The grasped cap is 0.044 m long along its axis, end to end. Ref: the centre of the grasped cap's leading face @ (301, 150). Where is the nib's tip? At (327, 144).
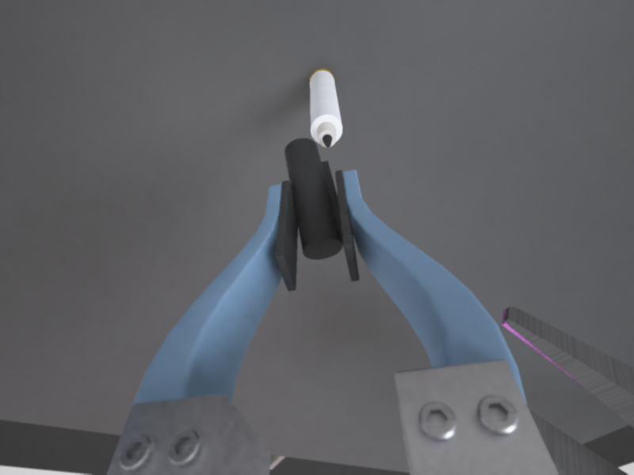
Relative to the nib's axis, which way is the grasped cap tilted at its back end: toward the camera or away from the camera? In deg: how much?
Away, 18°

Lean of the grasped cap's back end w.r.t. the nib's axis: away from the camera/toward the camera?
Away

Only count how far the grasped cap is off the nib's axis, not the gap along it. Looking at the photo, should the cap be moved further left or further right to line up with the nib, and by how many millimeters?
Further right, 10.7 mm

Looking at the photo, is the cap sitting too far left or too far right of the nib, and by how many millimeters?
Too far left, 10.7 mm

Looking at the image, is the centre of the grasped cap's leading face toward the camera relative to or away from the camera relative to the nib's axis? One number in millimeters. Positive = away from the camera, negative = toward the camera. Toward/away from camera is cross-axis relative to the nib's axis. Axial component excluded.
-3.3

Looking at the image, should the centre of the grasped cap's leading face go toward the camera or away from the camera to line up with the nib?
Away

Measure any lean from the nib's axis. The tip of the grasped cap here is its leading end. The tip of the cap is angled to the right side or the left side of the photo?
It is angled to the left side.

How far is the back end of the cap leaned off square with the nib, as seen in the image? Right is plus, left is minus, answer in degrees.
9°

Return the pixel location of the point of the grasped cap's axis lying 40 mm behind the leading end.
(320, 238)

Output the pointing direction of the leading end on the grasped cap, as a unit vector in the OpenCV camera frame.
[-0.18, -0.84, 0.52]

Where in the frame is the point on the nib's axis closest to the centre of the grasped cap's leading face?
(329, 157)

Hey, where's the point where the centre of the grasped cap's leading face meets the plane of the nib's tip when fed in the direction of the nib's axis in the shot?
(301, 137)

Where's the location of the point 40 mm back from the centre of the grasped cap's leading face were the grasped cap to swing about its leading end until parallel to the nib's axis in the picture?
(299, 213)
